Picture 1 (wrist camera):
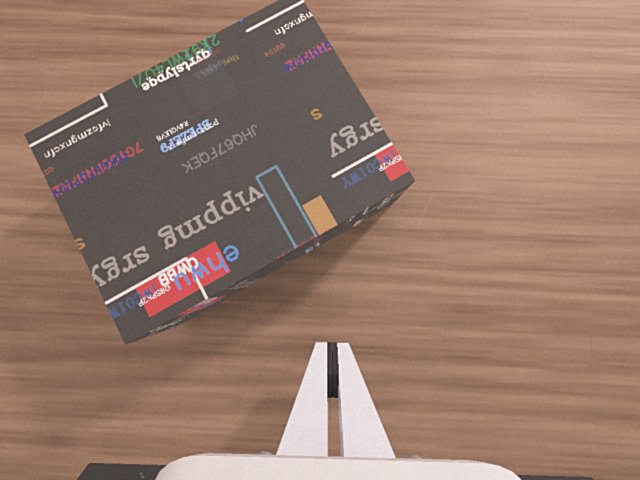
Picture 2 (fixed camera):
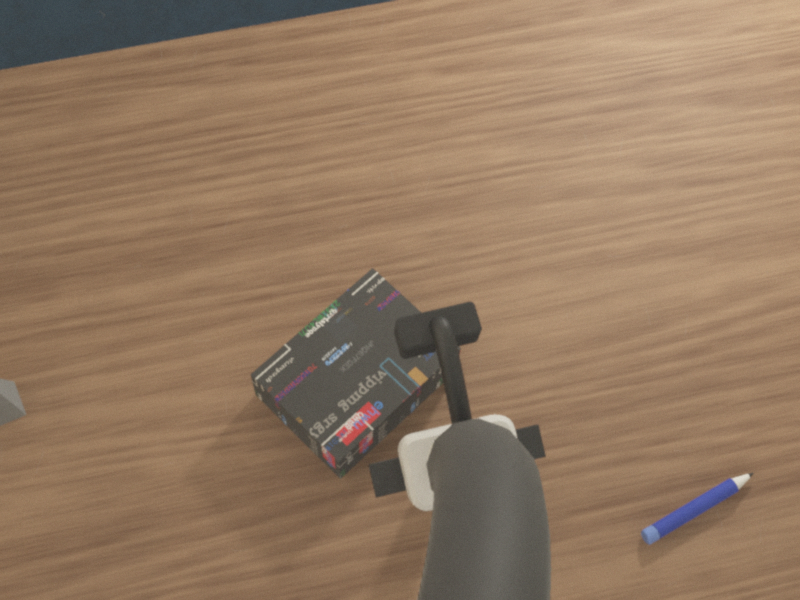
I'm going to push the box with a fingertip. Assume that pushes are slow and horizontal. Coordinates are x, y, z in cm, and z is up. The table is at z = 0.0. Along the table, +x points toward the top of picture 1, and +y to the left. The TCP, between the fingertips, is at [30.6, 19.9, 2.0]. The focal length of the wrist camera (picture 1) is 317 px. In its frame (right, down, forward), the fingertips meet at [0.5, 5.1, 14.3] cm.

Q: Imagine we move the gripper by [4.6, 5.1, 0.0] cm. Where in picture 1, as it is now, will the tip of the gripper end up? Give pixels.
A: [222, 251]

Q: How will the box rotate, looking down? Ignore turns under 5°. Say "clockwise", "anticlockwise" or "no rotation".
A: clockwise

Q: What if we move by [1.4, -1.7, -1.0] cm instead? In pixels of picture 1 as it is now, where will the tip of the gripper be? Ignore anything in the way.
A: [366, 318]

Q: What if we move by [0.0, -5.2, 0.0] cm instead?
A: [448, 353]

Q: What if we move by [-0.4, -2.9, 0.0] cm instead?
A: [397, 362]

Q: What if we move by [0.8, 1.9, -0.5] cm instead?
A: [290, 333]

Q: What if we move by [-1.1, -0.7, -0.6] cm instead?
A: [346, 374]
